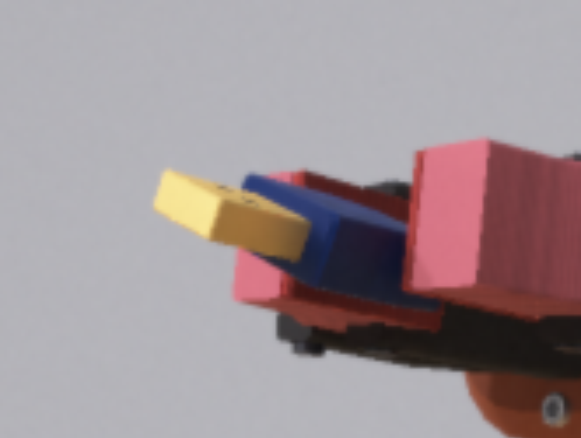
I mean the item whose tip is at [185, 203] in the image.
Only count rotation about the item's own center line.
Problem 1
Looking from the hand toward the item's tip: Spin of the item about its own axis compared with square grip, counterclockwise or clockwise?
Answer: counterclockwise
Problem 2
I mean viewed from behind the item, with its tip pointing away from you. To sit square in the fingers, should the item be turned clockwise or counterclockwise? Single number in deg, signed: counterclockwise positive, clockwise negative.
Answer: -20.8
